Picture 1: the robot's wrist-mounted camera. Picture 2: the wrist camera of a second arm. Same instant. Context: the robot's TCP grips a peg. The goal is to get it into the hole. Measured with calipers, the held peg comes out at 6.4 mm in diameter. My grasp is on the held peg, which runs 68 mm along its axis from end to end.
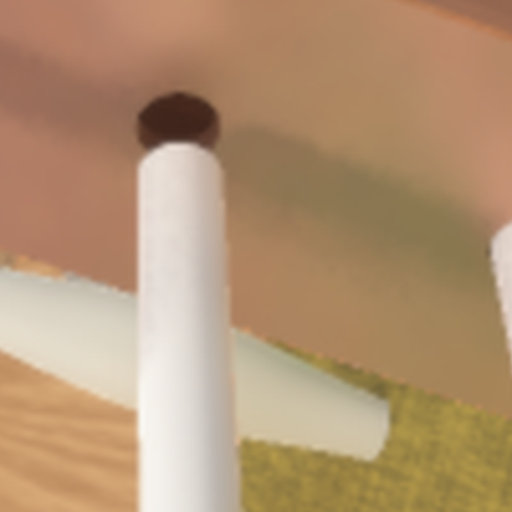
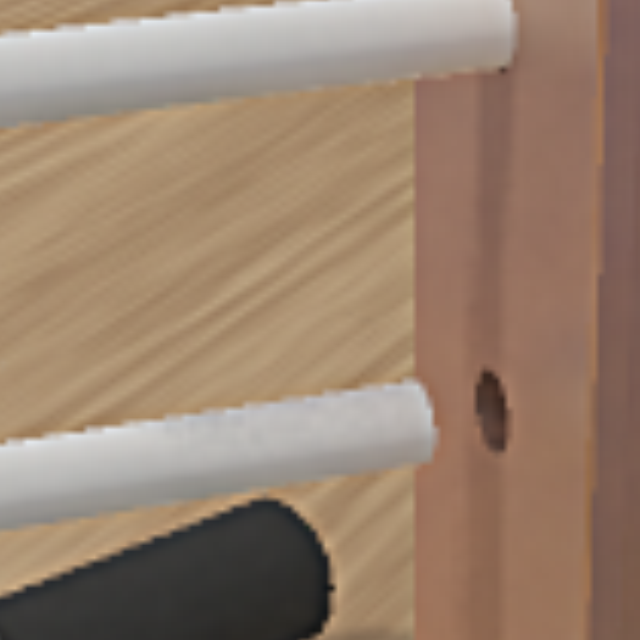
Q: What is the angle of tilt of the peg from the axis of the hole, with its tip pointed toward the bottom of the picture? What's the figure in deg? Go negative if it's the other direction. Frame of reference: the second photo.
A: 0
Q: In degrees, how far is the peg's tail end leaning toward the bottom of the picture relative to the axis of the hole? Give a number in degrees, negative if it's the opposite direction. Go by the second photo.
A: 0
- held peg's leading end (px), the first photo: [179, 177]
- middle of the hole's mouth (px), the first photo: [178, 127]
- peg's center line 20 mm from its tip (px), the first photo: [186, 370]
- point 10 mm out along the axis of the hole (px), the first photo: [180, 213]
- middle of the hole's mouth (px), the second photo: [492, 411]
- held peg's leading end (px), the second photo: [419, 422]
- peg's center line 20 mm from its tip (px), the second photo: [166, 462]
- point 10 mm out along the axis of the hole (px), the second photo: [368, 430]
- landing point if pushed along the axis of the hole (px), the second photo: [492, 411]
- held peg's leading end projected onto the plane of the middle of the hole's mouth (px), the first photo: [178, 128]
